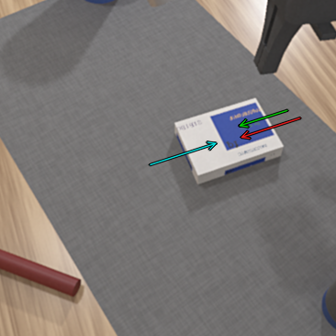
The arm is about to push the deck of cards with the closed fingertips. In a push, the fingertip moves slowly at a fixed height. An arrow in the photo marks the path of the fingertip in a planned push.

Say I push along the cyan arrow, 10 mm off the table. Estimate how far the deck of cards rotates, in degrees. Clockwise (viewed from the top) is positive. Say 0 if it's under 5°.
0
